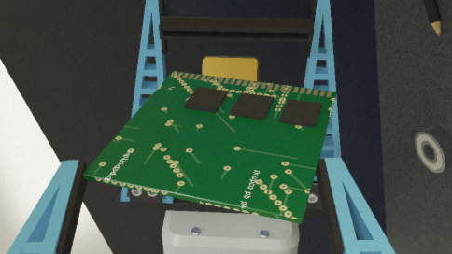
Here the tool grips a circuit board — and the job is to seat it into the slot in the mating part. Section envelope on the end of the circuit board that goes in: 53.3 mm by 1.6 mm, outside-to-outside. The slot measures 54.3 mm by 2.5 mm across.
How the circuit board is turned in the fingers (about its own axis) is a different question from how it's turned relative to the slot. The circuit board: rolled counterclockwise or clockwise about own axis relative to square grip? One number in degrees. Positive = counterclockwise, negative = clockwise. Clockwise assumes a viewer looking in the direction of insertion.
+1
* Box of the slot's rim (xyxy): [163, 30, 309, 39]
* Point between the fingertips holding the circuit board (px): (201, 165)

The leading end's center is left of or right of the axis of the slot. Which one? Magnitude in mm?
5.8 mm right
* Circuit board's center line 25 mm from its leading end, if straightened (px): (250, 135)
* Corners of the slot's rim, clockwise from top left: (163, 30), (309, 33), (308, 39), (163, 36)

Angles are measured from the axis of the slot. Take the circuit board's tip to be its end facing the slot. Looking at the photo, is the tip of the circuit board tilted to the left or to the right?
To the right.
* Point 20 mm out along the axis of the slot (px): (233, 65)
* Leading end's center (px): (250, 82)

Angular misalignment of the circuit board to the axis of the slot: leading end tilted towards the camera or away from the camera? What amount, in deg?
8 degrees away

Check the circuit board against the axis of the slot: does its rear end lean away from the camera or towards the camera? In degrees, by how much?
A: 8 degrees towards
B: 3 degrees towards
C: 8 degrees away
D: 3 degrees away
A
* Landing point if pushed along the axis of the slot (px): (251, 26)
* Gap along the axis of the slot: 35.0 mm

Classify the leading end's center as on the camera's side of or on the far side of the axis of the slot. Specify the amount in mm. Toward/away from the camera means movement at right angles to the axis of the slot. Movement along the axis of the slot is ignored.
3.6 mm to the camera's side

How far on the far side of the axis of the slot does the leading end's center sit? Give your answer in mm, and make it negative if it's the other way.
-3.6
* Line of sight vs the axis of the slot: 30 degrees

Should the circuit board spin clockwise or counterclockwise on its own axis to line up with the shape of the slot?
Clockwise

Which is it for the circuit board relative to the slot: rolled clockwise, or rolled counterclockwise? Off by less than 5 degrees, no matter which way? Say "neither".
neither
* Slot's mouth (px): (235, 34)
